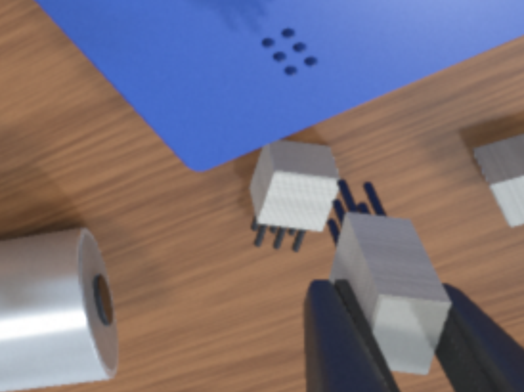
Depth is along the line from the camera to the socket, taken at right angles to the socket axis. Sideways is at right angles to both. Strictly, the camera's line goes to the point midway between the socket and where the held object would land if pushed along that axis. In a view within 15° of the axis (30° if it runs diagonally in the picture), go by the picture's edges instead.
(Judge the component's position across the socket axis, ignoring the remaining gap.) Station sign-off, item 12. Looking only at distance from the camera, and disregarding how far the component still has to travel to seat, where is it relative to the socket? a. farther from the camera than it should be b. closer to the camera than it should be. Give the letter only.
a
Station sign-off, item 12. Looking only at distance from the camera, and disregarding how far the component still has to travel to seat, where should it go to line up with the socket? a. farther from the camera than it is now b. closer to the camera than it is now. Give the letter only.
b
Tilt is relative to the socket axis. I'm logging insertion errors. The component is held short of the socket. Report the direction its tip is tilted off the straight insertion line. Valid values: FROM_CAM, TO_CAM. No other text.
FROM_CAM
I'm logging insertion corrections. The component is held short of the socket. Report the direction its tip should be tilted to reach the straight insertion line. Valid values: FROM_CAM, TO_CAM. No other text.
TO_CAM
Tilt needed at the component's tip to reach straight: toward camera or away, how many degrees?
Toward, 7°
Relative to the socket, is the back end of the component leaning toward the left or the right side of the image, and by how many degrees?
Toward the right side, 3 degrees
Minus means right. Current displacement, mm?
-1.5 mm
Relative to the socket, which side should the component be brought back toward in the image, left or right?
Left
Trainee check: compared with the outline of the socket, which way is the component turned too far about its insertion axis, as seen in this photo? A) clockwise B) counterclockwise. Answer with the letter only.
A
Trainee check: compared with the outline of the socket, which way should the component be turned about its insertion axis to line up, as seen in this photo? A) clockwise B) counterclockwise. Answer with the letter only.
B
